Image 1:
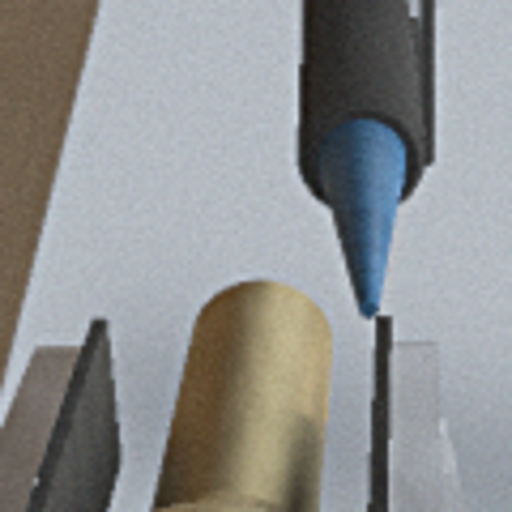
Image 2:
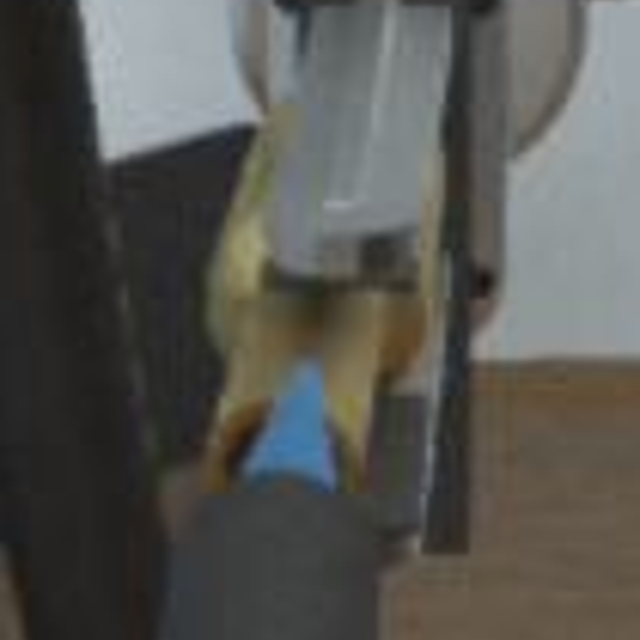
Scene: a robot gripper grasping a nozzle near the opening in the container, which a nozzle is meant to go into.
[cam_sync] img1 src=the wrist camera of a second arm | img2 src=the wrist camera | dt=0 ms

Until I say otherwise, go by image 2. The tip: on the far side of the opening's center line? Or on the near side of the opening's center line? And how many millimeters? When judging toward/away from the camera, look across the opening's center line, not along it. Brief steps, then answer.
Image 2: tip at [303, 371], opening at [282, 473]
Image 1: tip at [368, 310], opening at [262, 343]
Let g be the gap along the axis, d the offset away from image 2's camera, and s the offset to the right in image 2
s ≈ -0.1 mm
In image 2 it looks -8.3 mm out along the axis: 0.38 g + 0.93 d = -8.3
In image 1 it looks 4.5 mm out along the axis: 0.48 g - 0.35 d + 0.81 s = 4.5
Solving: g = 2.3 mm, d = -9.9 mm
Answer: Near side, 9.9 mm
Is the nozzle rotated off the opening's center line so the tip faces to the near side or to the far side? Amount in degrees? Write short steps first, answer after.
Tip at [303, 371]
30 mm back along its center line: [282, 532]
If it were straight, that would be at [272, 515]
The difference has a component of 14.1 px to the far side
At about 13.04 px/mm, that's 14.1 / 13.04 = 1.1 mm
Its tail end leans asin(1.1 / 30) = 2° that way, so its tip points to the near side
Answer: Near side, 2 degrees
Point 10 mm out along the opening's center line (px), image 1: [270, 294]
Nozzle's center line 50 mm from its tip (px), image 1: [359, 105]
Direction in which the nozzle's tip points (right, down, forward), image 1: [0.05, 0.48, -0.87]
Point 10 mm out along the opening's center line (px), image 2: [271, 519]
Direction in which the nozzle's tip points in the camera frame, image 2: [-0.04, -0.50, 0.87]
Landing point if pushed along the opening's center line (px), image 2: [305, 362]
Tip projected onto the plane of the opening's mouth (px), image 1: [367, 321]
